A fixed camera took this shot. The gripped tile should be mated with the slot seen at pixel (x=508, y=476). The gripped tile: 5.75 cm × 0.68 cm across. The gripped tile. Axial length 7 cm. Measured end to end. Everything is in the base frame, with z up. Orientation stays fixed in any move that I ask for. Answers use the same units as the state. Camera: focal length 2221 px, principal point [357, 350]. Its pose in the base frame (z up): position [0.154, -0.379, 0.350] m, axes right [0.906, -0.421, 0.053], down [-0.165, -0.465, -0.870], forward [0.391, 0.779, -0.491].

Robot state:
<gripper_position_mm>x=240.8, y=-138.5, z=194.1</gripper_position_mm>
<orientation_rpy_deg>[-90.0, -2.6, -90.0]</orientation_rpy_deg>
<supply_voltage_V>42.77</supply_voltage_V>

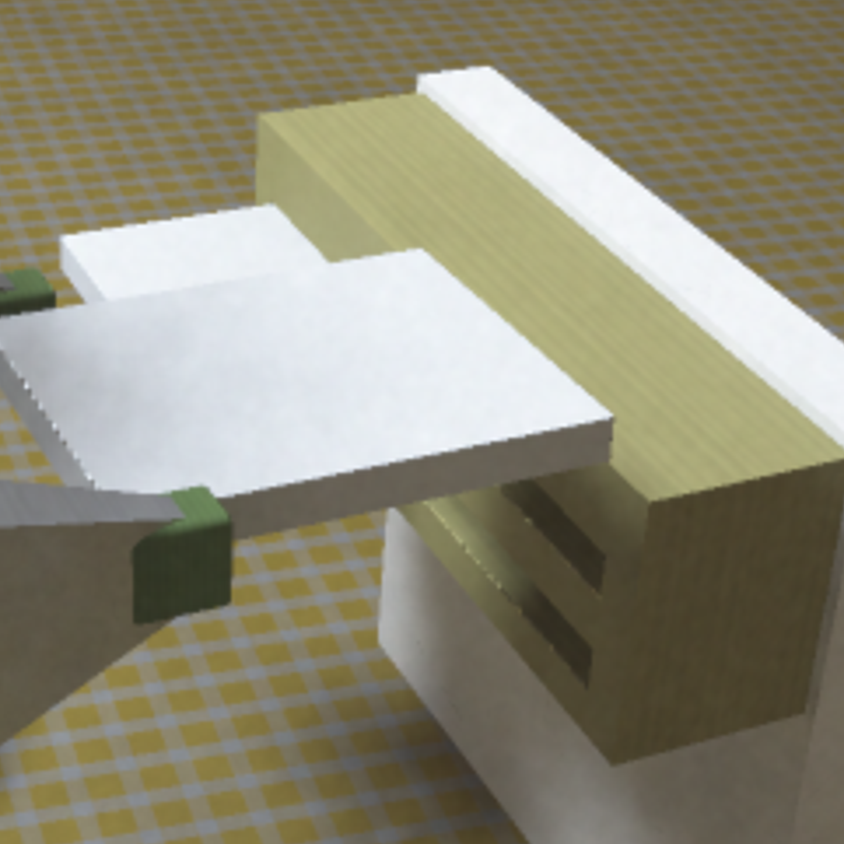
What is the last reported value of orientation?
[-90.0, -2.6, -90.0]

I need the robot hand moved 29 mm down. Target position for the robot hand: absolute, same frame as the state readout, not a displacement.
x=240.8, y=-138.5, z=165.1
